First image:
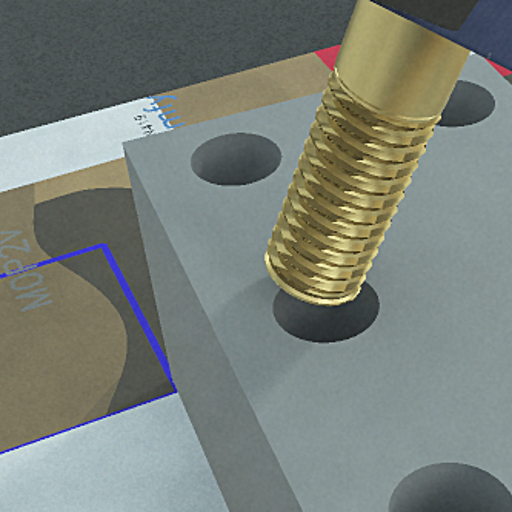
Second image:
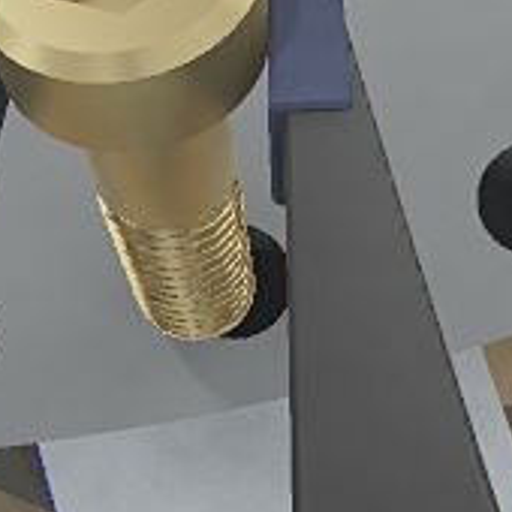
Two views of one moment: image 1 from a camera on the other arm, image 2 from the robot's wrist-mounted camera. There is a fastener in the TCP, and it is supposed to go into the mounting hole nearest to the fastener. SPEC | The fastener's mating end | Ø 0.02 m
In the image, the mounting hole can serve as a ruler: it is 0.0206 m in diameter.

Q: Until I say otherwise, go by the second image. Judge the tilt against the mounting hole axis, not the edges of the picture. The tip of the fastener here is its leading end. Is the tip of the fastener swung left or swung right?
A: It's swung left.
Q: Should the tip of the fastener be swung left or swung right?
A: It should be swung right.
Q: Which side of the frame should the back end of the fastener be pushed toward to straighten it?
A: Left
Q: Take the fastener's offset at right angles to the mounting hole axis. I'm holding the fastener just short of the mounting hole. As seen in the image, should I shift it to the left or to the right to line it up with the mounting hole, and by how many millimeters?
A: To the right, 5 mm
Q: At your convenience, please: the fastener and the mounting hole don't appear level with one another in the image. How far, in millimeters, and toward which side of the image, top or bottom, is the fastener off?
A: Toward the bottom, 2 mm
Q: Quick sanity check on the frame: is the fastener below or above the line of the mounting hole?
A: Below
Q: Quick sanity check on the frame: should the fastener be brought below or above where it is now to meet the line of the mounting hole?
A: Above
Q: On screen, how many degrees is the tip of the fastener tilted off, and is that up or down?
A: 21°, down
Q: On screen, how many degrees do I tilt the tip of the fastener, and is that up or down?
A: 21°, up
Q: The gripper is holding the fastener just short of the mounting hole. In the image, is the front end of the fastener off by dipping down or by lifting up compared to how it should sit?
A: down
